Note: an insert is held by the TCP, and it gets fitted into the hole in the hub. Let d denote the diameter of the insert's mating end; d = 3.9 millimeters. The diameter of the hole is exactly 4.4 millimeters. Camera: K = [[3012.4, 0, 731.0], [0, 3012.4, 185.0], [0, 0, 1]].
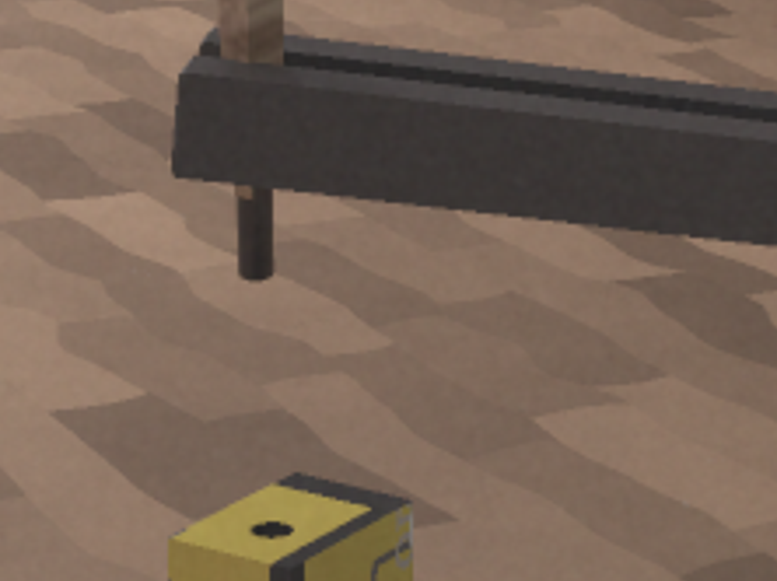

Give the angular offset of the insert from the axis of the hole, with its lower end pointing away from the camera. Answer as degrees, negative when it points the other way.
+8
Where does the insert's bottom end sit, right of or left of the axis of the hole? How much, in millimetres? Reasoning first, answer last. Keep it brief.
Lower end at (256, 274), hole at (271, 530)
Gap along the axis ≈ 22.3 mm
Pushed straight in, it lands at (255, 467)
Its miss has a component of 16.4 px left
Scale that way ≈ 9.42 px/mm
Offset = 16.4 / 9.42 = 1.7 mm
Answer: Left, 1.7 mm
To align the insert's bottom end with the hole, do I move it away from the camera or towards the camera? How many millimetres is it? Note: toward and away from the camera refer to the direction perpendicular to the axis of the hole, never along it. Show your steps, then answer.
Lower end at (256, 274), hole at (271, 530)
Gap along the axis ≈ 22.3 mm
Pushed straight in, it lands at (255, 467)
Its miss has a component of 62.8 px away from the camera
Scale that way ≈ 3.38 px/mm
Offset = 62.8 / 3.38 = 18.6 mm
Answer: Towards, 18.6 mm
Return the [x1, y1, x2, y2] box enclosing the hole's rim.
[250, 522, 293, 537]
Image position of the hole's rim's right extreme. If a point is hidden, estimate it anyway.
(293, 529)
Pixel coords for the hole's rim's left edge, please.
(250, 530)
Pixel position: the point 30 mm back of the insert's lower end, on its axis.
(251, 14)
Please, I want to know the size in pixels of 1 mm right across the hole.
9.7
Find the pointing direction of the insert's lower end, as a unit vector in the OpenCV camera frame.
[-0.05, 0.92, 0.40]
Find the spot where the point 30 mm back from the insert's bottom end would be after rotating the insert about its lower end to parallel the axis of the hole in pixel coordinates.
(256, 2)
